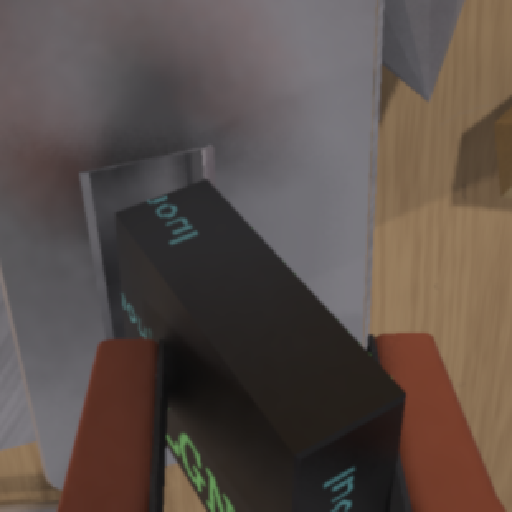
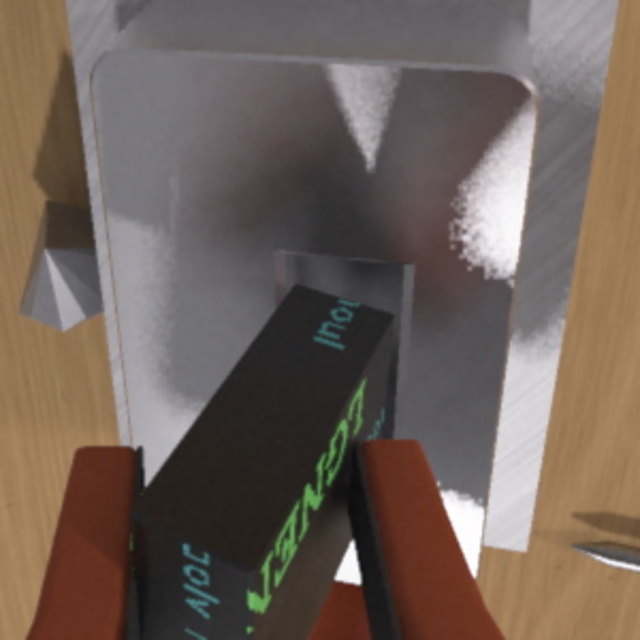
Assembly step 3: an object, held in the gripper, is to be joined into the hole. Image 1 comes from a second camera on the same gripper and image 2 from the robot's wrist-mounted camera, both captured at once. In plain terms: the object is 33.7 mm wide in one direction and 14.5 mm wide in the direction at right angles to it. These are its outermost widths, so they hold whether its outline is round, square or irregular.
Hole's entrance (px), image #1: (158, 259)
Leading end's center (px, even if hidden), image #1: (165, 282)
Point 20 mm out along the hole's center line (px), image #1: (189, 358)
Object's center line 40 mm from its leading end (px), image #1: (324, 498)
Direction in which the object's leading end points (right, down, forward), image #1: [-0.51, -0.41, 0.76]
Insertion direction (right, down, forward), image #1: [-0.27, -0.45, 0.85]
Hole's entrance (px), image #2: (340, 363)
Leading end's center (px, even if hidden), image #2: (337, 389)
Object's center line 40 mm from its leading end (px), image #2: (207, 616)
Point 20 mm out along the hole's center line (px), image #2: (324, 466)
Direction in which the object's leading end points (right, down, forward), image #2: [0.47, -0.41, 0.78]
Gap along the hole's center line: 5.3 mm
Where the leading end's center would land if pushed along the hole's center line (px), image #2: (341, 364)
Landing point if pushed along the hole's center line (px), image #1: (157, 258)

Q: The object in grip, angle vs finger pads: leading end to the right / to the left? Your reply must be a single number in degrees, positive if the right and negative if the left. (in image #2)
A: 29

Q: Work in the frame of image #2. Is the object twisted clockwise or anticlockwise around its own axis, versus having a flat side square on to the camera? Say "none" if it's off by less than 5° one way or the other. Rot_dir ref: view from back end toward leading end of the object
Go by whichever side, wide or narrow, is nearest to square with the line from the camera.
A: Anticlockwise

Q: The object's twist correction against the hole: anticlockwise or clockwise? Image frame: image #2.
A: The twist correction is anticlockwise.

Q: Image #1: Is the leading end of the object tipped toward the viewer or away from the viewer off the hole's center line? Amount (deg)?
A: Toward, 3°

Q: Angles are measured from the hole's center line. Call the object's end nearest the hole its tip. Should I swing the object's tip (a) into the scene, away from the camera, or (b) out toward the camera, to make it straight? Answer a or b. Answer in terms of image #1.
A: a
